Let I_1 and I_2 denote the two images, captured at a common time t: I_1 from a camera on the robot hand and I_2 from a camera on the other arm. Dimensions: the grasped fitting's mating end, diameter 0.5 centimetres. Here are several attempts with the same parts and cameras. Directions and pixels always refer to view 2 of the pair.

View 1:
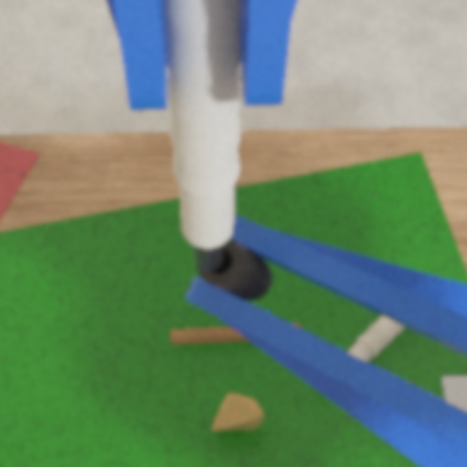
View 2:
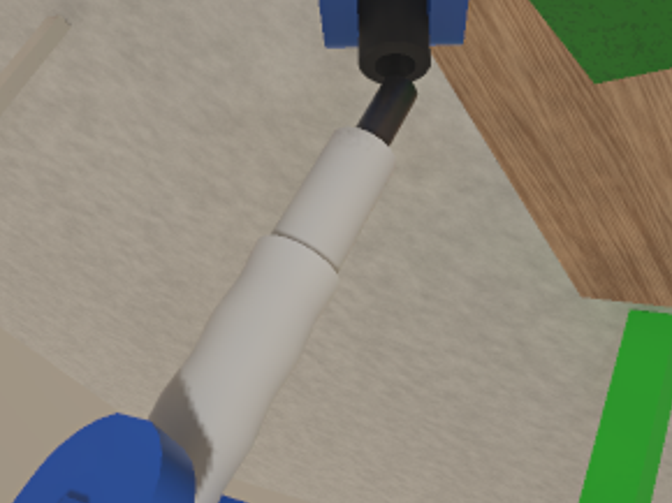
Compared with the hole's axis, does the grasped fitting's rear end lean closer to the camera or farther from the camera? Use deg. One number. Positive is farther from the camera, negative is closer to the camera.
-6

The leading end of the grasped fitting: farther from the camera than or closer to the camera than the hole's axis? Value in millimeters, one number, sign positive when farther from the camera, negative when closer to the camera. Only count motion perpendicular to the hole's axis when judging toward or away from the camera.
1
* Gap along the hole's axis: 3 mm

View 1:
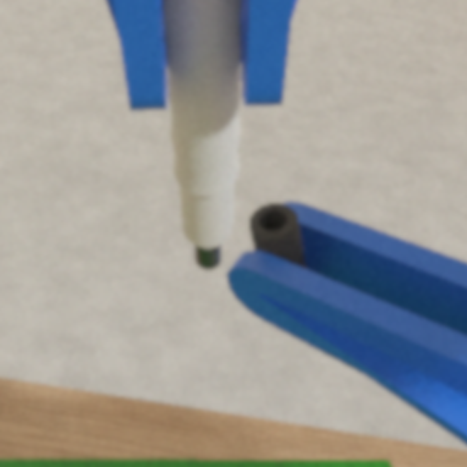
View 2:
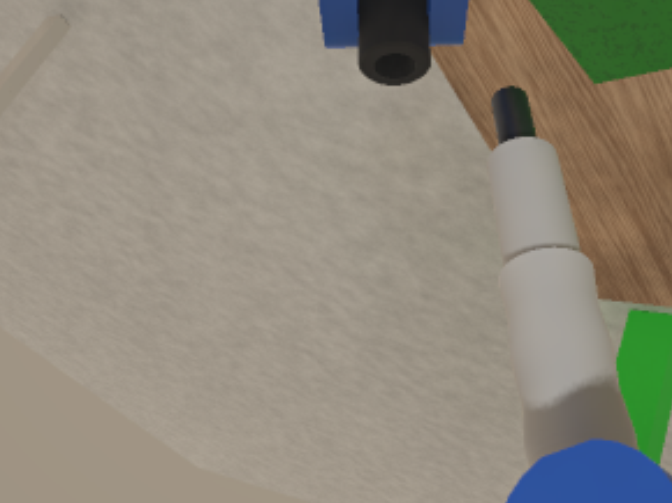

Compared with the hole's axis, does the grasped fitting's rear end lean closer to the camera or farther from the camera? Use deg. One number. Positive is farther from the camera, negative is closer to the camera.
-12

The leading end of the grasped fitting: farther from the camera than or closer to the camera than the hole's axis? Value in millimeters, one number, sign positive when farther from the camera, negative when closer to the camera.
6
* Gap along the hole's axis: 3 mm

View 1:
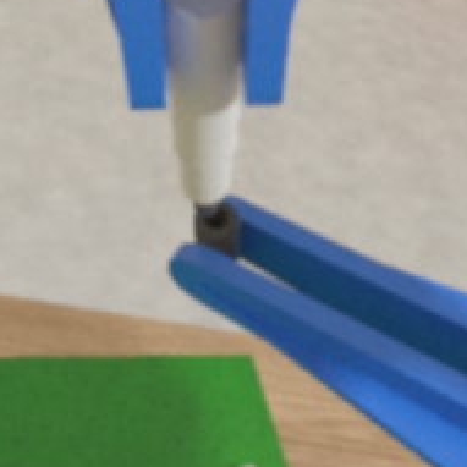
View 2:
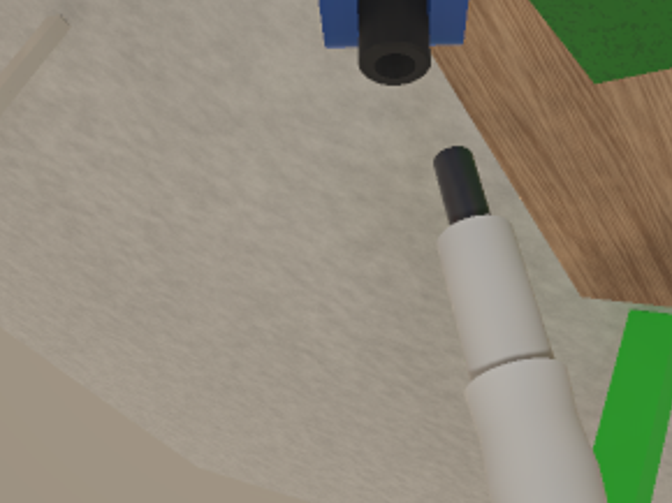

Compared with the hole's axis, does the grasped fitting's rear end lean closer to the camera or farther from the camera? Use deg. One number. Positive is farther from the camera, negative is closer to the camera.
-6

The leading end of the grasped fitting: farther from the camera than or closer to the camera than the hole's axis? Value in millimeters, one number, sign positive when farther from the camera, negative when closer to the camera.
-1
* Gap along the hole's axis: 15 mm

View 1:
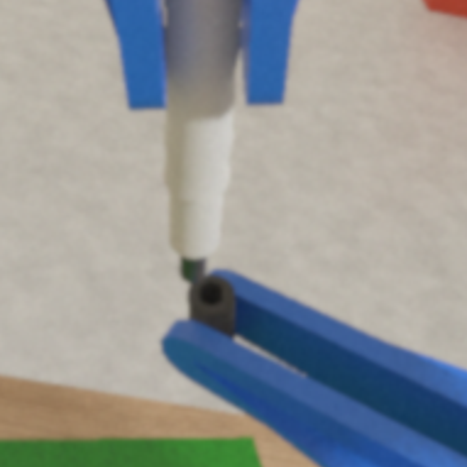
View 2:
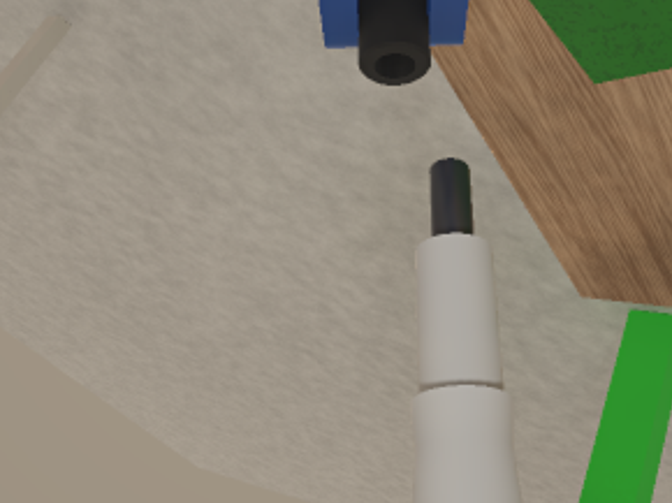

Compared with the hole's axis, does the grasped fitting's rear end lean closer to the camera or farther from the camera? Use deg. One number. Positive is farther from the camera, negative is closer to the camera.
-3

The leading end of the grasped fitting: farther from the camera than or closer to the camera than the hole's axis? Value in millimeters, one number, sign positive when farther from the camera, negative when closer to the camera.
0
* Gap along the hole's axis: 16 mm

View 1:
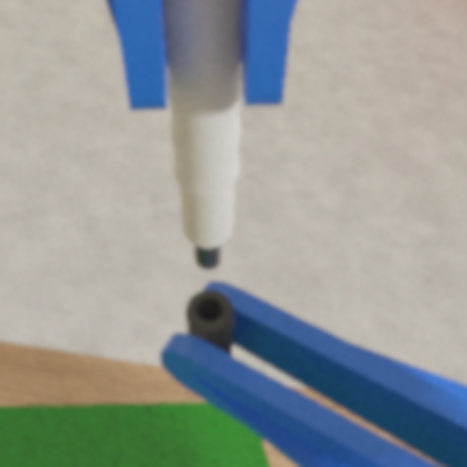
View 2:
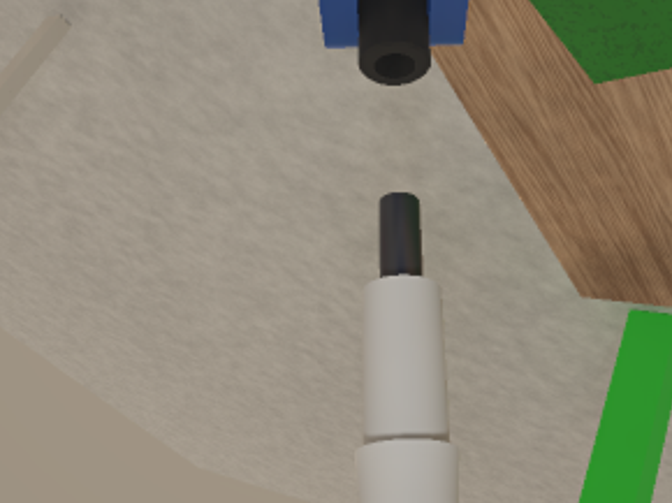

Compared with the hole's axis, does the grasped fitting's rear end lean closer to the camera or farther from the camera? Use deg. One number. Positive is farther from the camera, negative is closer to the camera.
0

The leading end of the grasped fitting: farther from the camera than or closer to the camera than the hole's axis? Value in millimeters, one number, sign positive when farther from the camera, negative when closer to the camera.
0
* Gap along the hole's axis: 20 mm
